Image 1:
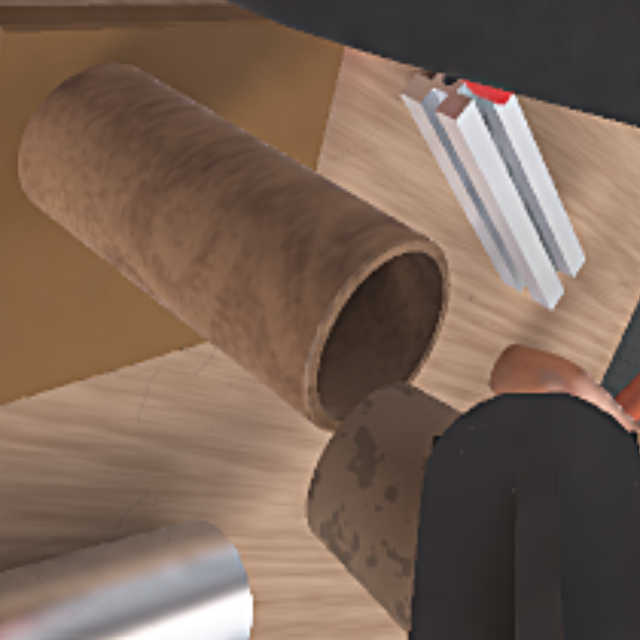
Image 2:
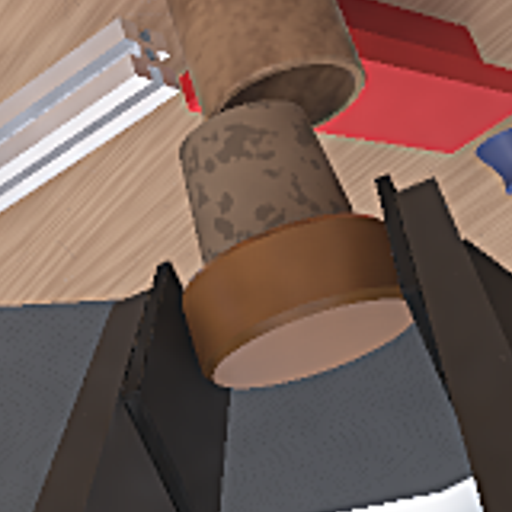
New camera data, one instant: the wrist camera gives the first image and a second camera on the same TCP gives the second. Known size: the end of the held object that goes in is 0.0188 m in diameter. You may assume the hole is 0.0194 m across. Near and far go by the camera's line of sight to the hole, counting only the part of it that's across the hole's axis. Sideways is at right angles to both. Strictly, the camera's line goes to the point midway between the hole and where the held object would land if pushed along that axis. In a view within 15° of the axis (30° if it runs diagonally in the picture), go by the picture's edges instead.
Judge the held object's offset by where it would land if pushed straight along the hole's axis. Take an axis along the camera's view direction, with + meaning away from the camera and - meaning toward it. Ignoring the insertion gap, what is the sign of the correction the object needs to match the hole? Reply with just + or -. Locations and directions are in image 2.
+
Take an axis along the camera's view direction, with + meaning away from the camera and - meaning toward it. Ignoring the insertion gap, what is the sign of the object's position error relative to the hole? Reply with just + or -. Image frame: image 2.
-
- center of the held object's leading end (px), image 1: [368, 460]
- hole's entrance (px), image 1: [383, 335]
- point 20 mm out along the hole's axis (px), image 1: [527, 432]
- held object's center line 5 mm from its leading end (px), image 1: [403, 487]
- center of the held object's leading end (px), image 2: [243, 136]
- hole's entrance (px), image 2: [286, 104]
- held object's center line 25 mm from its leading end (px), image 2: [309, 325]
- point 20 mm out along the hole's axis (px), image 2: [336, 240]
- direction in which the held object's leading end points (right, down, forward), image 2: [-0.28, -0.81, 0.51]
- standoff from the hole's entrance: 6.2 mm
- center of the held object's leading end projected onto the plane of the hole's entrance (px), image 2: [228, 93]
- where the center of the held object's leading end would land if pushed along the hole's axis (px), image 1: [327, 428]
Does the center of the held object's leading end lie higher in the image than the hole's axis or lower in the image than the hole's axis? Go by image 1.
lower
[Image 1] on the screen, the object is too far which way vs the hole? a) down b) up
a
